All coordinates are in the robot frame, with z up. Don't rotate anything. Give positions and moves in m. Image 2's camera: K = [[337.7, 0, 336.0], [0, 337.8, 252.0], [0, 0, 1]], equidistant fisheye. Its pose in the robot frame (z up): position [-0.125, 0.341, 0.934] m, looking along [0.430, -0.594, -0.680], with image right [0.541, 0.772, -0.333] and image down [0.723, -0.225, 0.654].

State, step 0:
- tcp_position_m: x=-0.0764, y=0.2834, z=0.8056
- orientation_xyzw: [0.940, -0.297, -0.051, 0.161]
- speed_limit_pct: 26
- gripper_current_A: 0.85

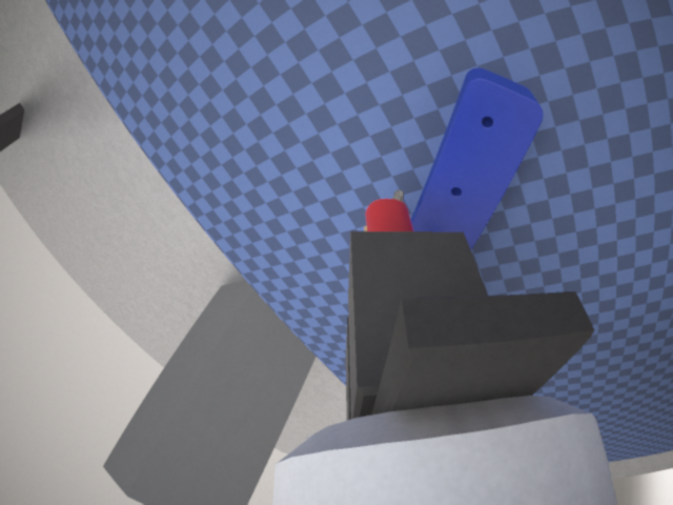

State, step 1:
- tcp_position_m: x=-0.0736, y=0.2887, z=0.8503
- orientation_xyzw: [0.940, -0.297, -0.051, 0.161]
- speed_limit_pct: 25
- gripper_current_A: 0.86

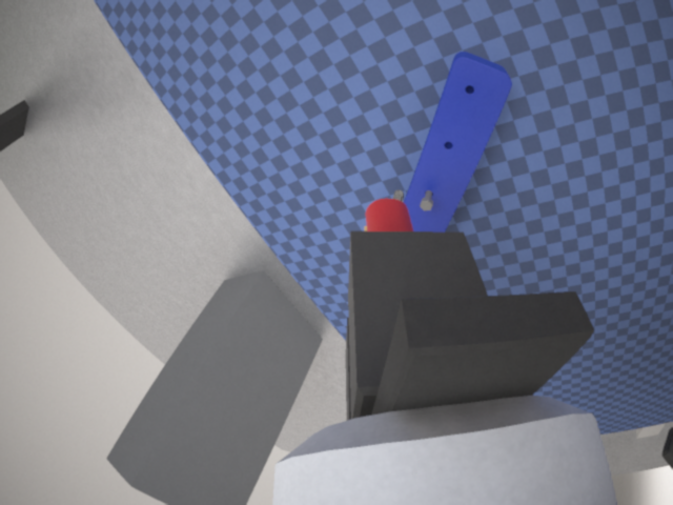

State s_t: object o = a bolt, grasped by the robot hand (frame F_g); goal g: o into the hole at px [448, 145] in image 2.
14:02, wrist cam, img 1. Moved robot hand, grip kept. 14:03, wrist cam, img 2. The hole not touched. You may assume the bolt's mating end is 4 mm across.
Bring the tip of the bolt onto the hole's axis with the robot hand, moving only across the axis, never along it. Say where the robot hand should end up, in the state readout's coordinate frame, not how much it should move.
x=-0.0658, y=0.3027, z=0.8503
